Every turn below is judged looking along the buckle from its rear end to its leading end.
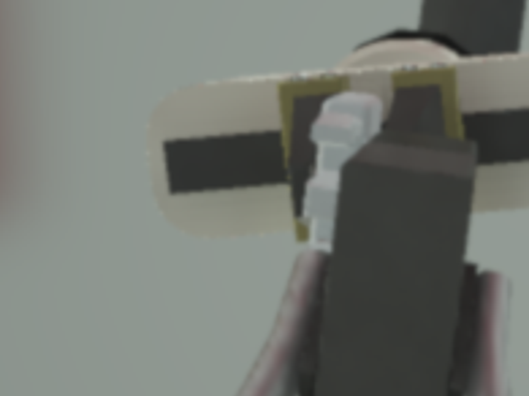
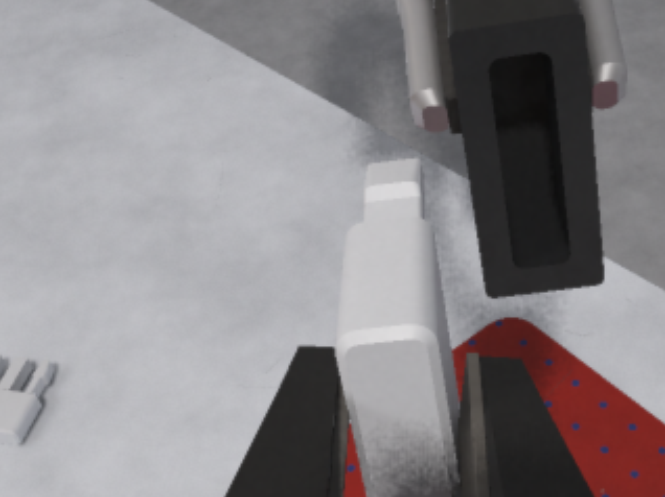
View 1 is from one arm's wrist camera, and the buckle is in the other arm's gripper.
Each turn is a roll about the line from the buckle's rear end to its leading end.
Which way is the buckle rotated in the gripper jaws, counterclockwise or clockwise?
counterclockwise
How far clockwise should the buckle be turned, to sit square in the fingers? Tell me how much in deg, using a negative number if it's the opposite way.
12
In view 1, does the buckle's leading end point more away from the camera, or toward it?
toward
